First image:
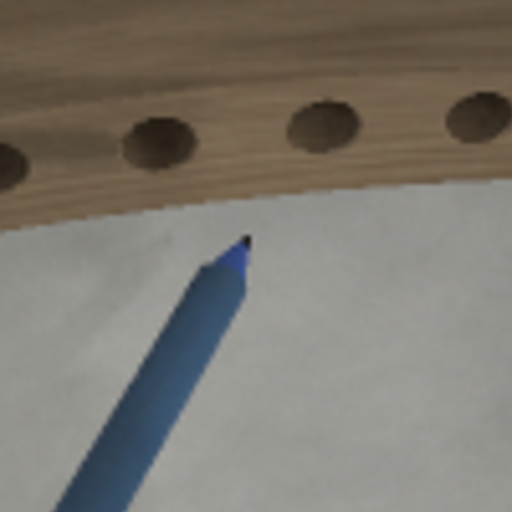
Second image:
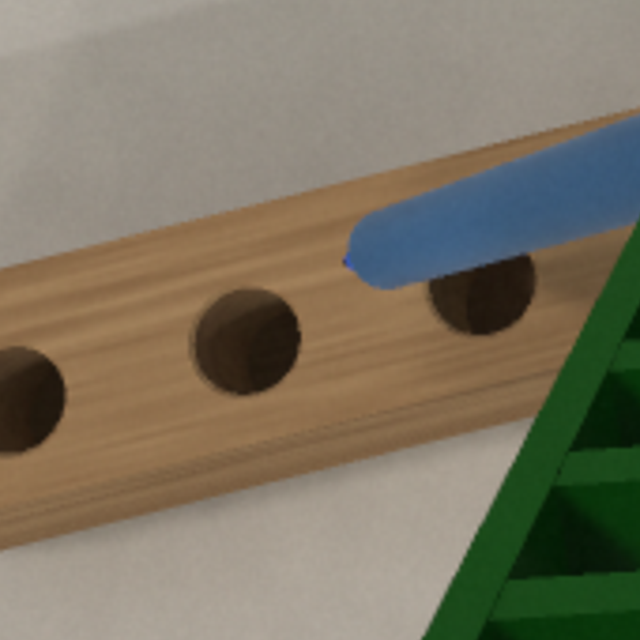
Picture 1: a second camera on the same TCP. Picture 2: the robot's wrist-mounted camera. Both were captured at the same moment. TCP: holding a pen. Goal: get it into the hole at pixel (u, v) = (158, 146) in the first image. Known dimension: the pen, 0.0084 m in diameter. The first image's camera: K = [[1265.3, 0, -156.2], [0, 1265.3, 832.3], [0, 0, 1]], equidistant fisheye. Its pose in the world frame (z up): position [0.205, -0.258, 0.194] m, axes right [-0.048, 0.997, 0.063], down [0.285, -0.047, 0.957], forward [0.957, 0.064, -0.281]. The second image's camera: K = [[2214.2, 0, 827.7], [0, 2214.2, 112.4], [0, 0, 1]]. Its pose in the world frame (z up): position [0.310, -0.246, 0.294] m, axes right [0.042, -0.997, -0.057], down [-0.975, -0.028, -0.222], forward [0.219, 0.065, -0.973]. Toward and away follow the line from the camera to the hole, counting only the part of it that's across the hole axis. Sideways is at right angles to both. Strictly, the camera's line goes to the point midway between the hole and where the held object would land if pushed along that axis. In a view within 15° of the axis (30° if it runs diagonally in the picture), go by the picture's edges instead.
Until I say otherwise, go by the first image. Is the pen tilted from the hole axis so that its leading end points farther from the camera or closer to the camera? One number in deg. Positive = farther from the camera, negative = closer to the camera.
18

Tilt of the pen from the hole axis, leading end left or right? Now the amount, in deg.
Right, 29°

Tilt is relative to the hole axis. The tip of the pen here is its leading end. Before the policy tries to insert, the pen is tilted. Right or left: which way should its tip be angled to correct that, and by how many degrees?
Left, 29 degrees
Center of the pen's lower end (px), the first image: (248, 236)
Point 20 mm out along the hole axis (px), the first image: (183, 231)
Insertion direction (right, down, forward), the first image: [-0.06, -0.96, 0.28]
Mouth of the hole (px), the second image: (481, 280)
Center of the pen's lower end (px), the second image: (346, 262)
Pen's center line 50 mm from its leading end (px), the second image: (525, 205)
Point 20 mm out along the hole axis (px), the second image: (443, 253)
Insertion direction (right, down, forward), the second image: [0.06, 0.22, 0.97]
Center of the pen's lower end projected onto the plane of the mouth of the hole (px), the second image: (395, 291)
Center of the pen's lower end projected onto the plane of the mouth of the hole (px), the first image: (217, 145)
